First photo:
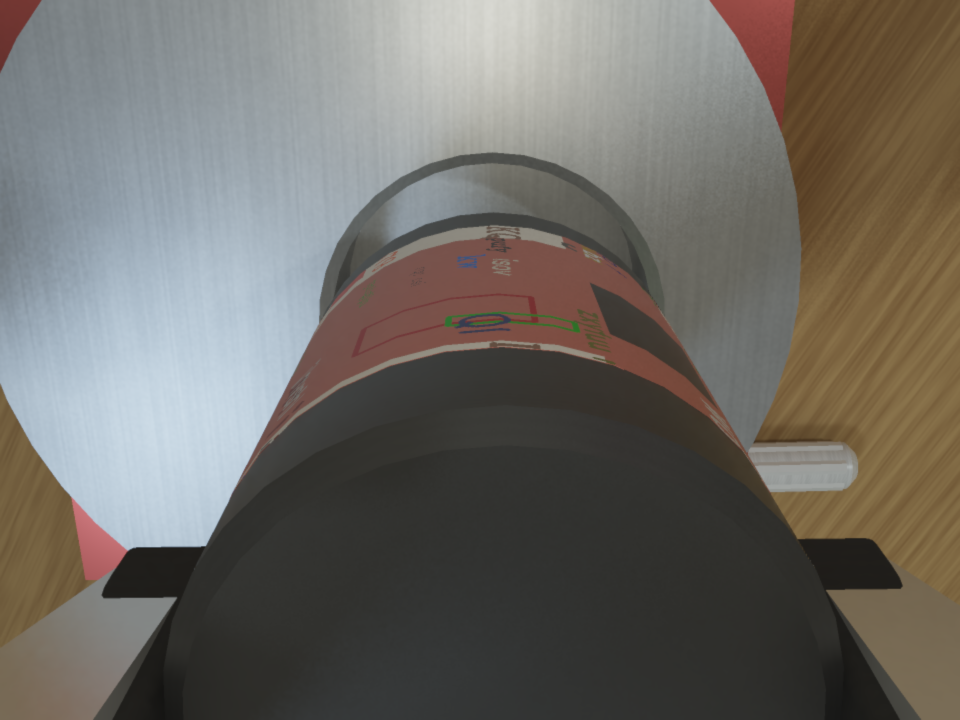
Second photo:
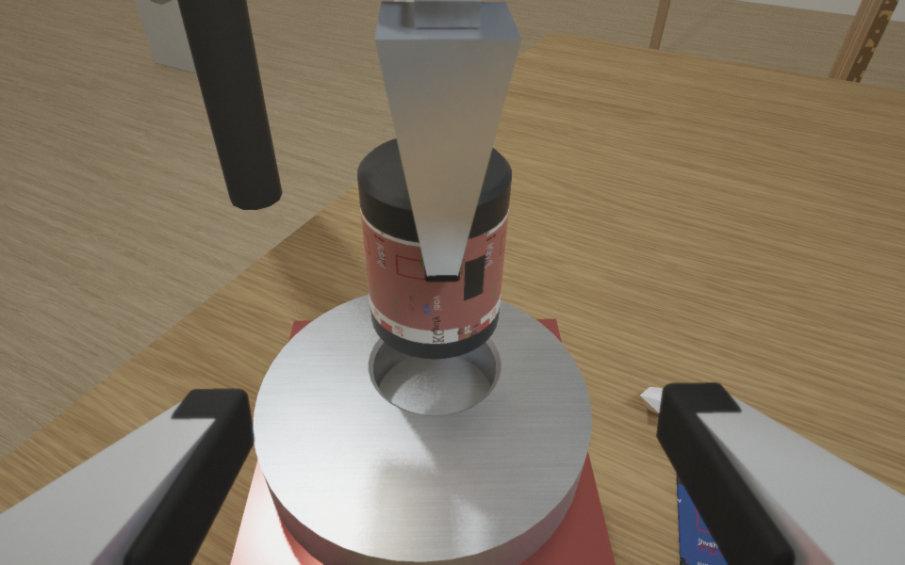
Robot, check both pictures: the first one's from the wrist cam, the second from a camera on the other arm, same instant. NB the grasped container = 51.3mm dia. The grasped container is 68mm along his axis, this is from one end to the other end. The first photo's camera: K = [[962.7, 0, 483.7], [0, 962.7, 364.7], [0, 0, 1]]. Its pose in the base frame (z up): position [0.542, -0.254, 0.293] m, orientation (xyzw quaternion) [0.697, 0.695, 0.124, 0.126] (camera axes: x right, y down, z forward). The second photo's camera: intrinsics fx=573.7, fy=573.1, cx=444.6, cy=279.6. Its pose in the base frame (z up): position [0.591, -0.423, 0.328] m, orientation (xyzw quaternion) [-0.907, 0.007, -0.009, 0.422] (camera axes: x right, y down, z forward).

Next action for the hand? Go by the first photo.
It's lined up and straight, so guide it straight in.
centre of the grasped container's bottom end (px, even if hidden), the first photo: (492, 390)
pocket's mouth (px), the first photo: (491, 327)
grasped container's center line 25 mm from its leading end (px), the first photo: (495, 470)
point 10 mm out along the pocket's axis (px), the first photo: (492, 347)
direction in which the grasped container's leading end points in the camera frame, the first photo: [0.00, -0.35, 0.94]
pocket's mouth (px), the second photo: (434, 361)
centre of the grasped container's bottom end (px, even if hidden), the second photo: (435, 315)
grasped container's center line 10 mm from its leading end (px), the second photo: (435, 297)
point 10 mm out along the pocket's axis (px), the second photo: (434, 345)
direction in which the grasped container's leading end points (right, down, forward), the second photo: [-0.01, 0.77, 0.64]
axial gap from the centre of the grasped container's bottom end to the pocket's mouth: 27.8 mm
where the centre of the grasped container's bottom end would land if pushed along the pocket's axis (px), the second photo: (435, 361)
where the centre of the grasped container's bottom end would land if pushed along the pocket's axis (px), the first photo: (491, 328)
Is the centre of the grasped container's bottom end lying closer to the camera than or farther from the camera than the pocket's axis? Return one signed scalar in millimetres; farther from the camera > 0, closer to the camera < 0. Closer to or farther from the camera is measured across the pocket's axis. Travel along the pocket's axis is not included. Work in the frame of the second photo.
0.0
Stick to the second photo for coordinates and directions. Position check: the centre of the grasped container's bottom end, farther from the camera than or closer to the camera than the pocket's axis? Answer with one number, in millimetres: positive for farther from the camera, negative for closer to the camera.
0.0
